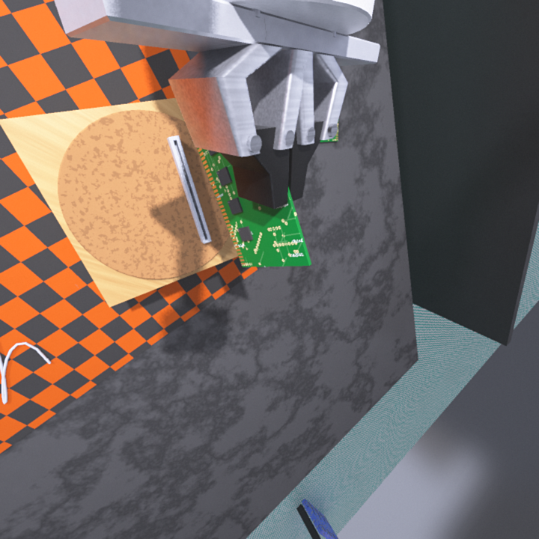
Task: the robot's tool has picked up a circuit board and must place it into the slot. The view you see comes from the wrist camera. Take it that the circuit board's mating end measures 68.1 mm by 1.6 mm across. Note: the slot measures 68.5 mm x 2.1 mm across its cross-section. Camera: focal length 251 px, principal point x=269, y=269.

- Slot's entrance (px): x=192, y=194
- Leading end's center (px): x=220, y=207
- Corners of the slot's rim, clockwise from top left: x=174, y=142, x=177, y=141, x=208, y=238, x=205, y=239
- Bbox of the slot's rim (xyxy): [174, 141, 208, 239]
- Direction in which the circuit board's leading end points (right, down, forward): [-0.66, 0.01, 0.75]
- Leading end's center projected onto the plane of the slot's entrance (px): x=193, y=196
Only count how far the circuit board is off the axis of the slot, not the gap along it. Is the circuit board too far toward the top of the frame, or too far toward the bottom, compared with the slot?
Too far toward the bottom
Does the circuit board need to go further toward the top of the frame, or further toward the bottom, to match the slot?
Further toward the top
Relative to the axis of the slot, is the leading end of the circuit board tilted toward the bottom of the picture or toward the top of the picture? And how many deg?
Down, 17°
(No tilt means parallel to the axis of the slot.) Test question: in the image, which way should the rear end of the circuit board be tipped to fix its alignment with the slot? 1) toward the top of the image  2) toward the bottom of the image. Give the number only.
2
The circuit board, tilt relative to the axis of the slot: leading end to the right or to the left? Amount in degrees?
Left, 13°
